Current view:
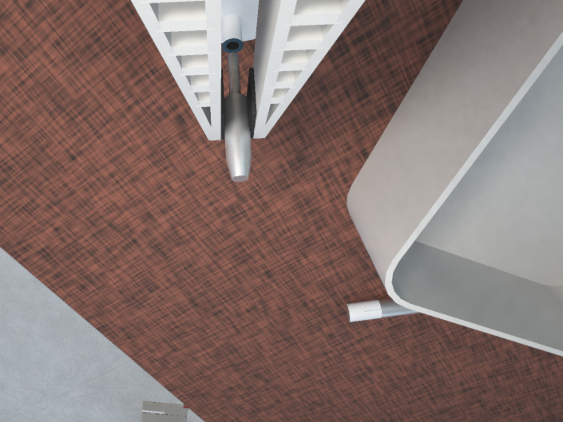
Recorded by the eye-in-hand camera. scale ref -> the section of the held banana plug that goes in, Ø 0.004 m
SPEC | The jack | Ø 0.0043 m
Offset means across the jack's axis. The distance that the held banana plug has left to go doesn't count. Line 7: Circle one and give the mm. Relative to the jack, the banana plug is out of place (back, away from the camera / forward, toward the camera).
Back, away from the camera, 2.2 mm
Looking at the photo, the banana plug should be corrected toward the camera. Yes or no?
Yes
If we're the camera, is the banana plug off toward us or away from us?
away from us
